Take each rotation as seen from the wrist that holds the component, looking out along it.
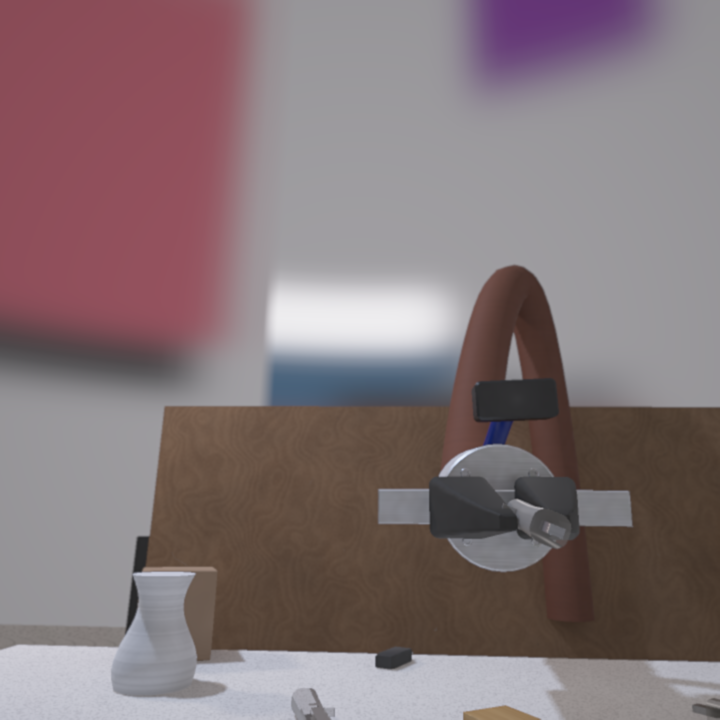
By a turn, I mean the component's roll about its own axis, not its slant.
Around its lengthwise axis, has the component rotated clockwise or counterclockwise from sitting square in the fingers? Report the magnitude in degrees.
22 degrees counterclockwise
